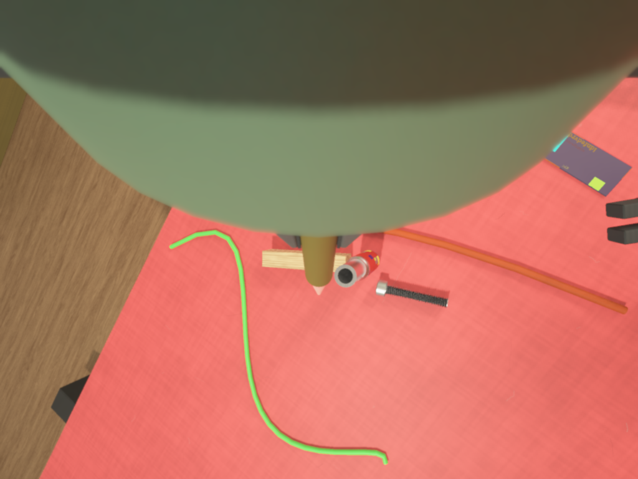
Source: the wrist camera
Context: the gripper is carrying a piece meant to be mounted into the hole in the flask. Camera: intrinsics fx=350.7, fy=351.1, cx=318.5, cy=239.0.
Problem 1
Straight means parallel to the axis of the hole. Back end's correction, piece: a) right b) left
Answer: b

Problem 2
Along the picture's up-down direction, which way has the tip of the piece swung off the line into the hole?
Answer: Downward
